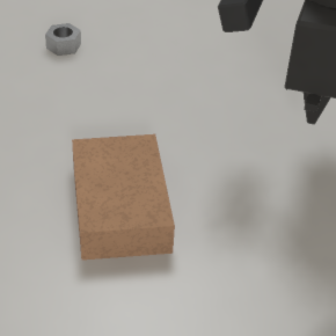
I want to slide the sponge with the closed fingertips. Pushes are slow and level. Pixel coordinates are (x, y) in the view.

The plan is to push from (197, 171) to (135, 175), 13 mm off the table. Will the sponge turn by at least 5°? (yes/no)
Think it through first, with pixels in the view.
In the view, it goes mostly left.
The center of mass is at (120, 194).
The push's line passes above the center of mass.
Pushing left, above the center of mass, turns it counterclockwise.
Answer: yes
